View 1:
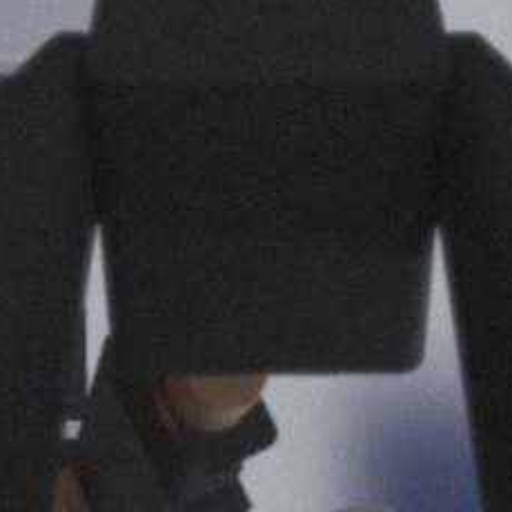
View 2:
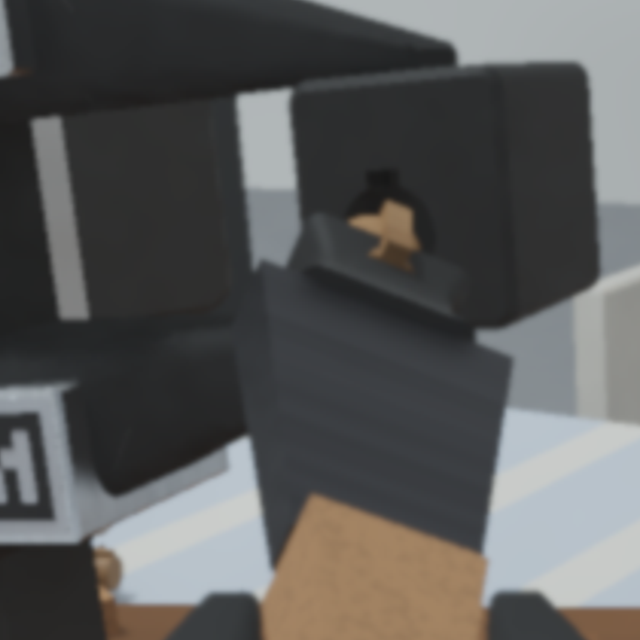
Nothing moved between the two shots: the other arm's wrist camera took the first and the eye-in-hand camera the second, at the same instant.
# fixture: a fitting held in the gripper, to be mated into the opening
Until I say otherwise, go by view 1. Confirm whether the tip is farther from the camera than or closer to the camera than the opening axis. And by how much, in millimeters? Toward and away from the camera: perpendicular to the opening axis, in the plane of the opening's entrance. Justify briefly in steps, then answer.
View 1: tip at [225, 364], opening at [233, 293]
View 2: tip at [373, 259], opening at [387, 236]
Let g be the gap along the axis, d the offset away from view 1's camera, and s the offset to the right in view 1
s ≈ -0.8 mm
In view 1 it looks 6.2 mm out along the axis: 0.7 g - 0.71 d = 6.2
In view 2 it looks 1.7 mm out along the axis: 0.4 g - 0.9 d - 0.19 s = 1.7
Solving: g = 13.0 mm, d = 4.0 mm
Final answer: Farther, 4.0 mm
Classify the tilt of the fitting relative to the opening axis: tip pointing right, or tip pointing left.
Right
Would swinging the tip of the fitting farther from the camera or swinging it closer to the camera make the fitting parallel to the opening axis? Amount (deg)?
Farther, 22°
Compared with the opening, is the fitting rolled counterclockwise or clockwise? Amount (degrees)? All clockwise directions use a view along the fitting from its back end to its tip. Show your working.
Across its tip, its midline runs from [206, 325] to [245, 405]
Matched to the opening, that would run from [228, 323] to [222, 408]
So it's rolled about 32° clockwise
Final answer: Clockwise, 32°
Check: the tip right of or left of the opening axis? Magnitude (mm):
Left, 0.8 mm
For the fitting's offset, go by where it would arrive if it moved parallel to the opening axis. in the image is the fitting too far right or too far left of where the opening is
too far left
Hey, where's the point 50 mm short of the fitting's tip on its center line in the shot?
[103, 506]
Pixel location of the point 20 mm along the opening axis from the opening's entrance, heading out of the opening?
[236, 452]
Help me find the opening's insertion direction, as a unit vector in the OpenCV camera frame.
[0.00, -0.84, -0.54]
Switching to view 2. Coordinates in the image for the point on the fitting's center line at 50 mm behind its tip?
[374, 583]
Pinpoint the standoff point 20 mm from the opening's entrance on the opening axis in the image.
[295, 260]
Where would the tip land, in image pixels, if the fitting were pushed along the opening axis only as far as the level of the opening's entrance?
[428, 244]
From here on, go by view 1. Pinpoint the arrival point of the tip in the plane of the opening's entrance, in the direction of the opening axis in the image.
[223, 259]
